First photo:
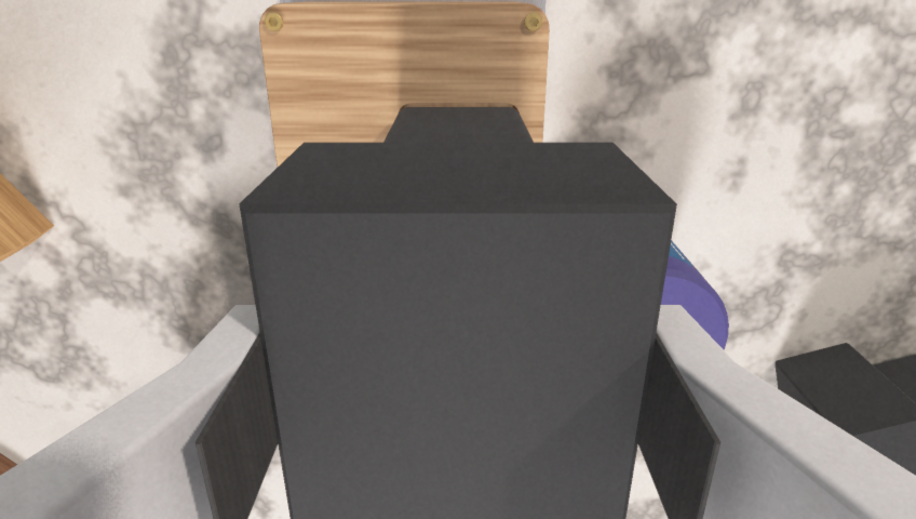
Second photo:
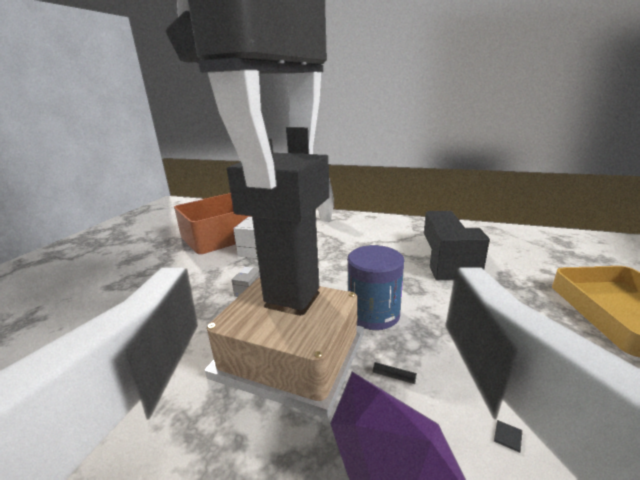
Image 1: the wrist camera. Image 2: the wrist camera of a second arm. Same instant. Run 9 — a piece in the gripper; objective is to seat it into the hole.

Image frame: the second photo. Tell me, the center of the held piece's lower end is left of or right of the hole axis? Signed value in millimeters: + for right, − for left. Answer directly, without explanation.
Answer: 0.1
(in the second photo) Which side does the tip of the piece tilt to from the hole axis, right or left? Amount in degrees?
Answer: 0°
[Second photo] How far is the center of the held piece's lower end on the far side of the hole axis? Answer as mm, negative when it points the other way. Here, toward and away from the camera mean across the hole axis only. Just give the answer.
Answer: 0.0
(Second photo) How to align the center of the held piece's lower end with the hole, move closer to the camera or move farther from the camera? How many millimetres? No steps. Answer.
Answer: 0.0 mm
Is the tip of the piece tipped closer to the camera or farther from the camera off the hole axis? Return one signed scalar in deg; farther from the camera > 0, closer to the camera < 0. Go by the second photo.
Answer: 0
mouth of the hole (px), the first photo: (458, 163)
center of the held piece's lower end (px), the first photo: (458, 168)
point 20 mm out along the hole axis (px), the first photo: (458, 179)
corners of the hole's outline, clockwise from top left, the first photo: (396, 102), (520, 102), (515, 219), (401, 219)
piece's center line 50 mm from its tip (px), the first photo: (458, 219)
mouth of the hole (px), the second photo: (292, 299)
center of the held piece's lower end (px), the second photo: (292, 293)
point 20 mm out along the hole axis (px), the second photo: (290, 280)
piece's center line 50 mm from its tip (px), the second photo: (287, 245)
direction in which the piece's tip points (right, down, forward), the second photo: [0.04, 0.90, 0.42]
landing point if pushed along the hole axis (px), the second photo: (292, 299)
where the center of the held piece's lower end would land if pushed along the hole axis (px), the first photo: (458, 163)
